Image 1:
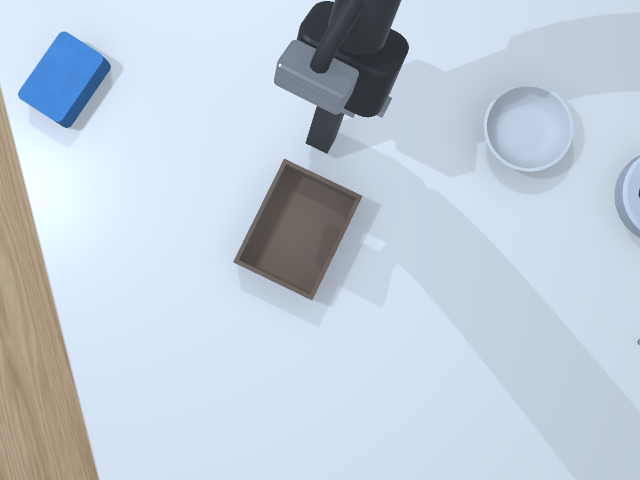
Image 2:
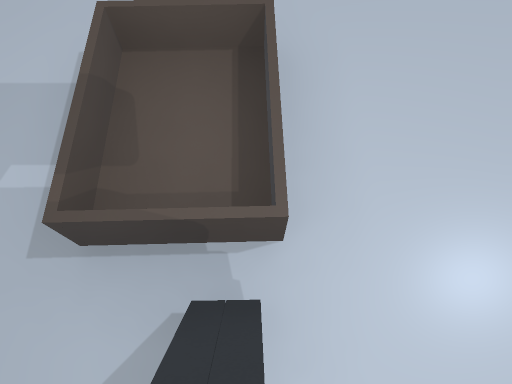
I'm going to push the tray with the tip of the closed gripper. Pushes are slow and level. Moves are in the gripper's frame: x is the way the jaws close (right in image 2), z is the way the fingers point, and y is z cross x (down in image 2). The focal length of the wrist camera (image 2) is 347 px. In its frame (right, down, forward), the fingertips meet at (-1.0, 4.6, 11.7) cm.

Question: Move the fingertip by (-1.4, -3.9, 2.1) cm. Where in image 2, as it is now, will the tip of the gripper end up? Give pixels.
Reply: (192, 205)

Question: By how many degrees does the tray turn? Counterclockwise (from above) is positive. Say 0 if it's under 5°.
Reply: 0
